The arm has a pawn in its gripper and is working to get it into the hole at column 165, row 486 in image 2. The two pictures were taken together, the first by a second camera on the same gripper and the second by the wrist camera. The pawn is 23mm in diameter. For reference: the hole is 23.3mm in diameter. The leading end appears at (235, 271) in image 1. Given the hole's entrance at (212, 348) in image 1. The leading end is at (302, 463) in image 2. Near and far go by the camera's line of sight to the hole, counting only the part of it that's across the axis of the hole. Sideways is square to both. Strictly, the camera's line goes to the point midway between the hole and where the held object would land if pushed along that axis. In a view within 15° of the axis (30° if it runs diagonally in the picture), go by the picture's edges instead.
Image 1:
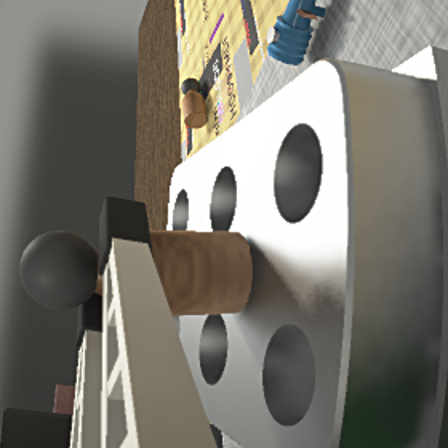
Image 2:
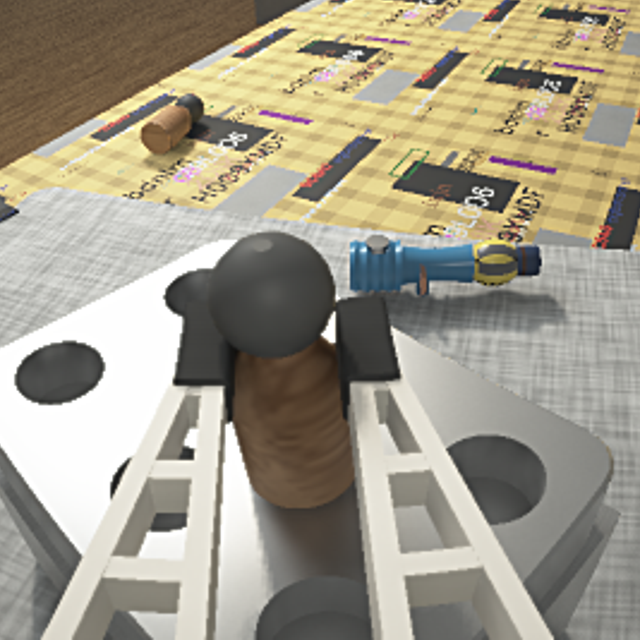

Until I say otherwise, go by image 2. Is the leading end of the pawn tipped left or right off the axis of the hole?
Right
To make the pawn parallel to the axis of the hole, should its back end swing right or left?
Right
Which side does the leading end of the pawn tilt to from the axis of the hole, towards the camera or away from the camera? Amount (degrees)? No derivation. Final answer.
Away, 2°
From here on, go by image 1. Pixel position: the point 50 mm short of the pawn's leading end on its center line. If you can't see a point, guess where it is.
(50, 269)
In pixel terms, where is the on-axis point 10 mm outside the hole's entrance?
(180, 347)
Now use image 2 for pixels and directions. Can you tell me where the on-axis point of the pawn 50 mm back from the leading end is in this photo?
(269, 283)
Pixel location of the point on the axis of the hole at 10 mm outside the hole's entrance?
(156, 456)
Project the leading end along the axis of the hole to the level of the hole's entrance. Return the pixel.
(302, 465)
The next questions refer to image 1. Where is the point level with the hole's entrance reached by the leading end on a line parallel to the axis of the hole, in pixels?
(238, 272)
